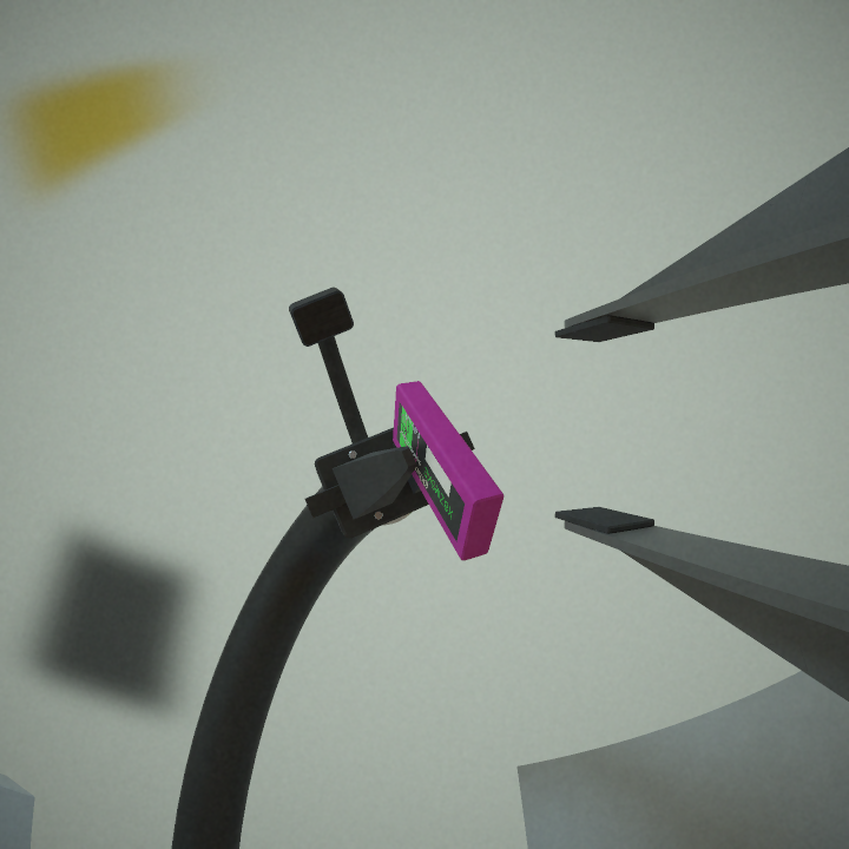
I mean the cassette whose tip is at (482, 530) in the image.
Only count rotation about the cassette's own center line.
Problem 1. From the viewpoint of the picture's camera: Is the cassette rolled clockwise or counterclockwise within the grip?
clockwise
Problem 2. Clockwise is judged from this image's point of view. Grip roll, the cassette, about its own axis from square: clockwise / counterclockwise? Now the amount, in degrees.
12.8 degrees clockwise
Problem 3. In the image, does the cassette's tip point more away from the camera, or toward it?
toward
